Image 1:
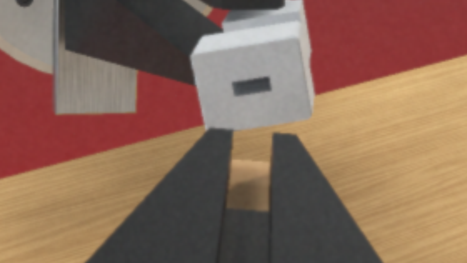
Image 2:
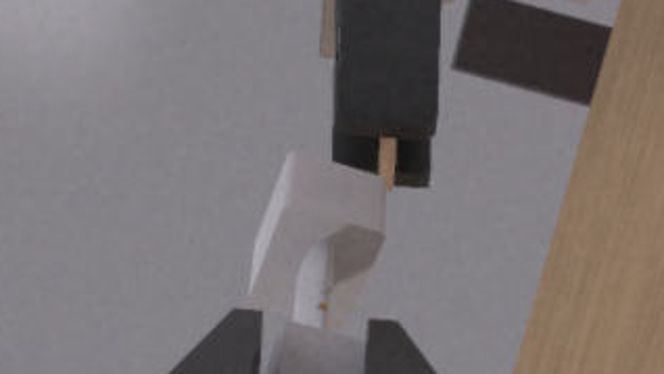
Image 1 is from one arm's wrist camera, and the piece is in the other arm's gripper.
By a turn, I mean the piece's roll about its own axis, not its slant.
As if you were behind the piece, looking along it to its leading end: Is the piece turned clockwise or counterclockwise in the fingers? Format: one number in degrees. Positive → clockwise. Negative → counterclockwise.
15
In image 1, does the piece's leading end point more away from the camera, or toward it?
toward
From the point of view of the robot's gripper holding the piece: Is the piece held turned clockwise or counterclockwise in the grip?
clockwise
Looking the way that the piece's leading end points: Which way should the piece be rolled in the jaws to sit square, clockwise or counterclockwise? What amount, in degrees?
15° counterclockwise
